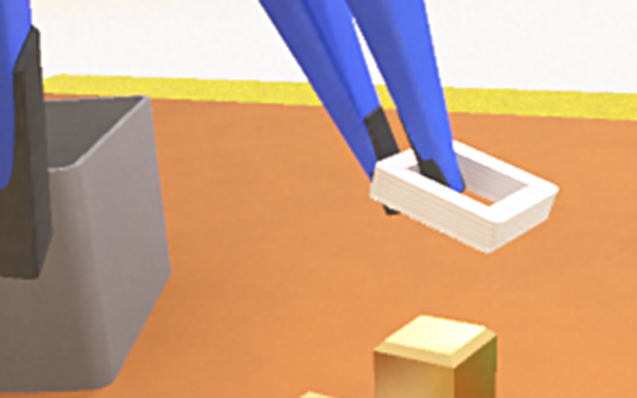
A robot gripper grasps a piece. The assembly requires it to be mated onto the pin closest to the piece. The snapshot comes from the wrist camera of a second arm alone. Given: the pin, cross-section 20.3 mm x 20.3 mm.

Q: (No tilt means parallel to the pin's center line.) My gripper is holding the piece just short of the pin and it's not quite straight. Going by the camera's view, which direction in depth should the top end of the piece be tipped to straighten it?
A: Away from the camera
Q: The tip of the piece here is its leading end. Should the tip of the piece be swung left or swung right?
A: It should be swung right.
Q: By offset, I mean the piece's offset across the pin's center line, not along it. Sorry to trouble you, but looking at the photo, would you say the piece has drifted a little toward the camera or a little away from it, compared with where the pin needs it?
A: away
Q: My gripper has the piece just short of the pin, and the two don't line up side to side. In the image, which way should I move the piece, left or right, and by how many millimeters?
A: Left, 5.6 mm
